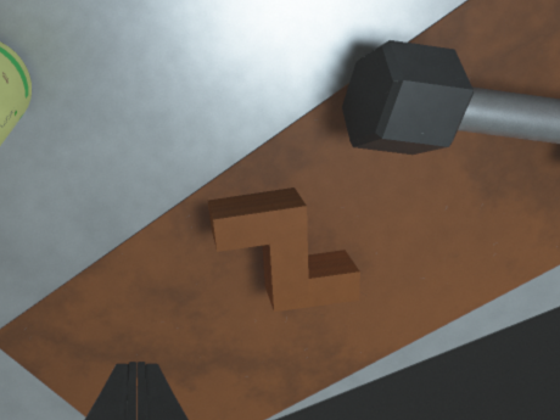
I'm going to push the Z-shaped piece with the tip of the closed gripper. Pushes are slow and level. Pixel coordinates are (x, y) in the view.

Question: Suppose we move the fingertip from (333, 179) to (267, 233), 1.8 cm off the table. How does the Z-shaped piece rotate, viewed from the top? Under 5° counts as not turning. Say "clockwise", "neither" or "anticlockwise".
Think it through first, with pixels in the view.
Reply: In the view, it goes mostly left.
The center of mass is at (284, 250). Projected to the push's height, it's at (286, 255).
The push's line passes above the center of mass.
Pushing left, above the center of mass, turns it counterclockwise.
Answer: anticlockwise
